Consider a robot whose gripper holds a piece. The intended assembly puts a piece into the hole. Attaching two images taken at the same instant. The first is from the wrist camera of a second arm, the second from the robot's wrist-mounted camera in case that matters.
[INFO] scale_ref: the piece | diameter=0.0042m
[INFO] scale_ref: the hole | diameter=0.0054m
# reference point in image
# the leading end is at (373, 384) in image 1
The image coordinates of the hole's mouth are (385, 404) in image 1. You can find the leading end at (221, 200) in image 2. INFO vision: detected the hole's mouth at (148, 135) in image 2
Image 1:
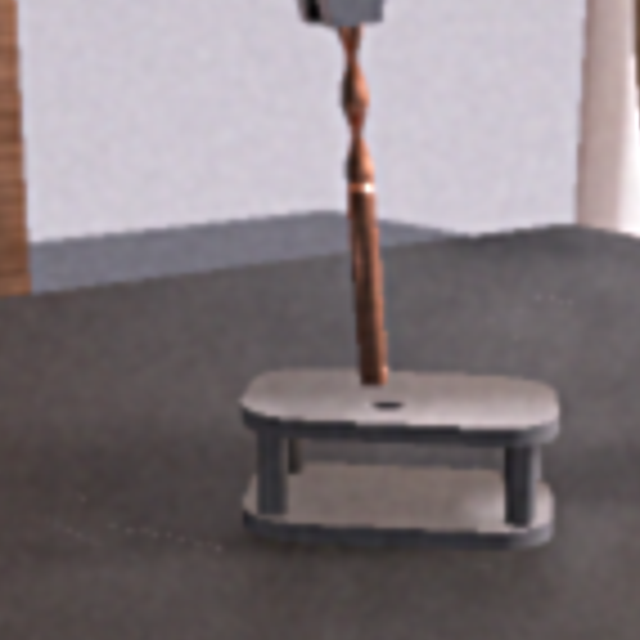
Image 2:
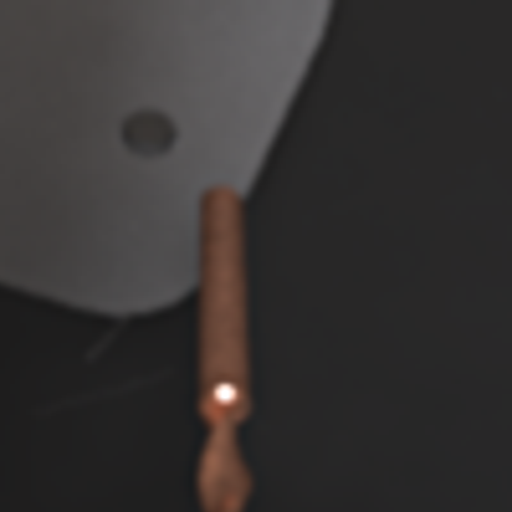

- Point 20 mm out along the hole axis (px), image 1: (388, 278)
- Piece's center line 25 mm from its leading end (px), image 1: (362, 220)
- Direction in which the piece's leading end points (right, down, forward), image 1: [0.04, 0.91, 0.42]
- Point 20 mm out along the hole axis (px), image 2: (141, 243)
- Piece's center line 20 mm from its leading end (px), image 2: (223, 332)
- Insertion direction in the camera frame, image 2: [-0.02, -0.58, 0.82]
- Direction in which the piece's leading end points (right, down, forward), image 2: [-0.03, -0.65, 0.76]
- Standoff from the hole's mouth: 5.1 mm
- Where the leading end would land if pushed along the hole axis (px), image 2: (220, 174)
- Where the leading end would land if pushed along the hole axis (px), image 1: (373, 417)
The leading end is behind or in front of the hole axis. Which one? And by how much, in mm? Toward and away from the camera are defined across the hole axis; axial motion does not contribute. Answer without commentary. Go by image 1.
8.3 mm in front
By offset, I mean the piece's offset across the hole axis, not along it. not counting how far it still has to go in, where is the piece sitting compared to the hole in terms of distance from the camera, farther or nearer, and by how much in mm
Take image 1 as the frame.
nearer, 8.3 mm
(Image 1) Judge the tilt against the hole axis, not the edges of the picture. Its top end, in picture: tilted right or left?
left
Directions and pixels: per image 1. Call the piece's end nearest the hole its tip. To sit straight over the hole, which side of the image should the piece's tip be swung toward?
Left
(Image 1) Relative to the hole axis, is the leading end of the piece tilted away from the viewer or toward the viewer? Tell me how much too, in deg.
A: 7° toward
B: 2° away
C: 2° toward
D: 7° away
B
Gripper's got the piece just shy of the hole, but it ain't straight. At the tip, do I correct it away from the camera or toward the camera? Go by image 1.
Toward
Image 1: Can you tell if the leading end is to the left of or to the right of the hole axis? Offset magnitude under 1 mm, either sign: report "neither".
Left
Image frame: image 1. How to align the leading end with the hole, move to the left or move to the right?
Right
